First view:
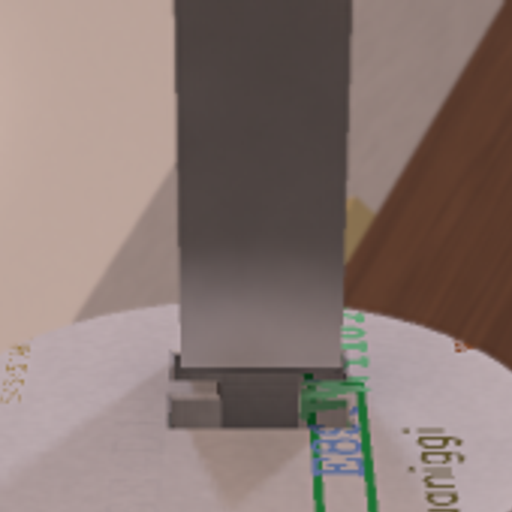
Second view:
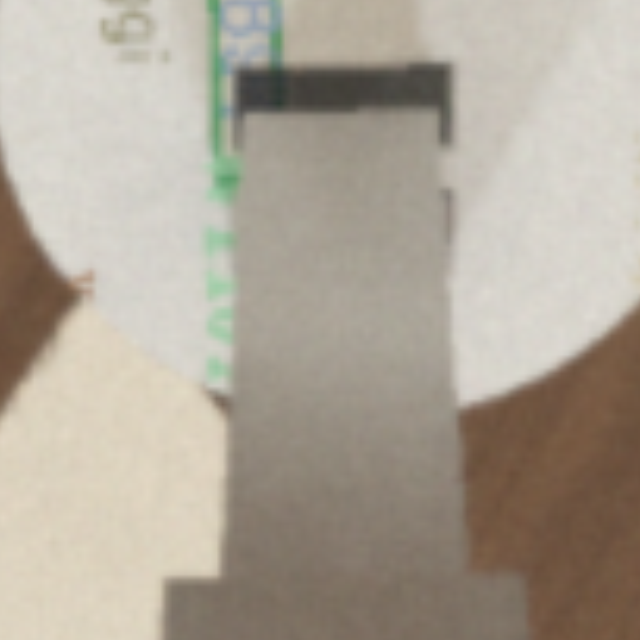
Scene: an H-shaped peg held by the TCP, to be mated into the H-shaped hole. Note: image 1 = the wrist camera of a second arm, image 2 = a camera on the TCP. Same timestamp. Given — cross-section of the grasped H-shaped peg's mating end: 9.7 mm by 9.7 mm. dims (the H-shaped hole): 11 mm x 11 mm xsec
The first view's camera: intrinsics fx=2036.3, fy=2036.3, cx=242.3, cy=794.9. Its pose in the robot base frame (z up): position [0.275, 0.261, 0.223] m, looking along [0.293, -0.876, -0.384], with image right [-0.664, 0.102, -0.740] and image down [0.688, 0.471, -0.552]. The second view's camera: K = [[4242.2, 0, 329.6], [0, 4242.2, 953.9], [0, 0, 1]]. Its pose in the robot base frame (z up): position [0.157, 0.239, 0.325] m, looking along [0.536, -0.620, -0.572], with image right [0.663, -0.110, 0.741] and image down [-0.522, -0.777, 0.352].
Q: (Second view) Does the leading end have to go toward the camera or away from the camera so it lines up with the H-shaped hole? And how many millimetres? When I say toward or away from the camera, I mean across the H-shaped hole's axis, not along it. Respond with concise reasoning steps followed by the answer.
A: The second view: leading end at [341, 199], H-shaped hole at [341, 171]
The first view: leading end at [260, 345], H-shaped hole at [259, 387]
Let g be the gap along the axis, d the offset away from the second view's camera, and s the offset to the right in the second view
s ≈ 0.0 mm
In the second view it looks 1.4 mm out along the axis: 0.34 g + 0.94 d = 1.4
In the first view it looks 2.6 mm out along the axis: 0.9 g + 0.43 d = 2.6
Solving: g = 2.6 mm, d = 0.5 mm
So: Toward, 0.5 mm

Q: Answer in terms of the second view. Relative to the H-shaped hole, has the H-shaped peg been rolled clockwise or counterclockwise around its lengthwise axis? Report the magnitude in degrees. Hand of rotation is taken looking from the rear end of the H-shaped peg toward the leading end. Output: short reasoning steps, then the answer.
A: Across its leading end, its midline runs from [259, 199] to [423, 198]
Matched to the H-shaped hole, that would run from [259, 199] to [423, 198]
So it's rolled about 0°
So: 0°

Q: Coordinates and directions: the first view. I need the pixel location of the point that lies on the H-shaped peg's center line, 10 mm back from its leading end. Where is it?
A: [261, 188]

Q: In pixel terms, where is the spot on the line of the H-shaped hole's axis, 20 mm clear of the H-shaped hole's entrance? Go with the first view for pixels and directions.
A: [261, 64]

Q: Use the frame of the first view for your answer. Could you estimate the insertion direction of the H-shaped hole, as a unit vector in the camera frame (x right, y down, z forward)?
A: [0.00, 0.80, 0.60]

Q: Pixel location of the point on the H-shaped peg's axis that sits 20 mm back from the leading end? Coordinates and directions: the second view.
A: [342, 350]

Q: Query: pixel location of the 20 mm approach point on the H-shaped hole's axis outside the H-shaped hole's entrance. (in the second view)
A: [342, 318]

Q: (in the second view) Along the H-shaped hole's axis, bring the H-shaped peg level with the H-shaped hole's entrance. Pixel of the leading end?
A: [341, 181]

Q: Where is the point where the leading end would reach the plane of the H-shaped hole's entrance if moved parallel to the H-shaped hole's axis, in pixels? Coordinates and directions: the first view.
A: [260, 383]
